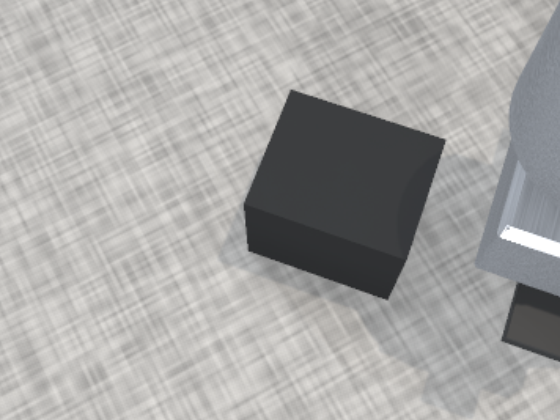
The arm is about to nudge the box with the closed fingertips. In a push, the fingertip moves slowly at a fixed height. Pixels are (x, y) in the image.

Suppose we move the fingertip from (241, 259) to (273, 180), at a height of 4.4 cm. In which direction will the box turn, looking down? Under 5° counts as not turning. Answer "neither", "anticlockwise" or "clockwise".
clockwise
